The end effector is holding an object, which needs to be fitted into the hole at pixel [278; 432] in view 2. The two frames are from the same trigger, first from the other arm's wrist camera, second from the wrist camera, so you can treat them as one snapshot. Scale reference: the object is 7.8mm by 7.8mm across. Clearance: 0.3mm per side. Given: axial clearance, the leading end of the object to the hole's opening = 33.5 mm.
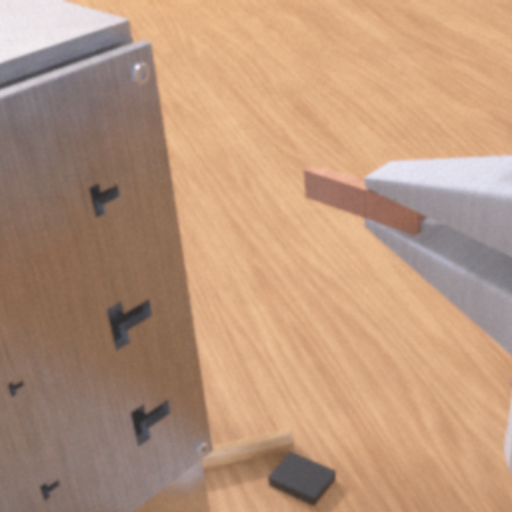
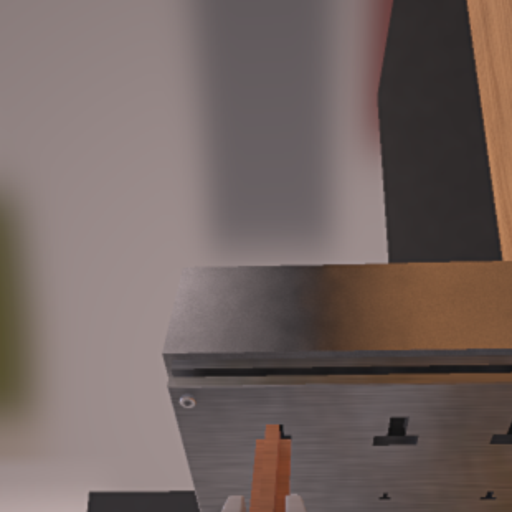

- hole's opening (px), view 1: x=105, y=196
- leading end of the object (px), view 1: x=313, y=177
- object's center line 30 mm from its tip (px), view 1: x=407, y=209
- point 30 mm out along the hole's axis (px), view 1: x=186, y=234
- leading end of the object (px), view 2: x=273, y=435
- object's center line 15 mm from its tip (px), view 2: x=269, y=493
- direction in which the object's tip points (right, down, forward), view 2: [0.04, -0.72, 0.70]
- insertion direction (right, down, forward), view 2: [0.01, -0.71, 0.70]
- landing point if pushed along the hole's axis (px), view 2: x=276, y=335
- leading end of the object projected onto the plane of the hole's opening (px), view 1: x=223, y=144
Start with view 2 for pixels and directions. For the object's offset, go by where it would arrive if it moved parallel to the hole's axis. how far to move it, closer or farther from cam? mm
farther, 41.4 mm
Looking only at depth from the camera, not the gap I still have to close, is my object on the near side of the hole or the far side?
It's on the near side.
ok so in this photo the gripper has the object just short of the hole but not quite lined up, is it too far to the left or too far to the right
too far to the left
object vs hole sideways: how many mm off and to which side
1.2 mm, left
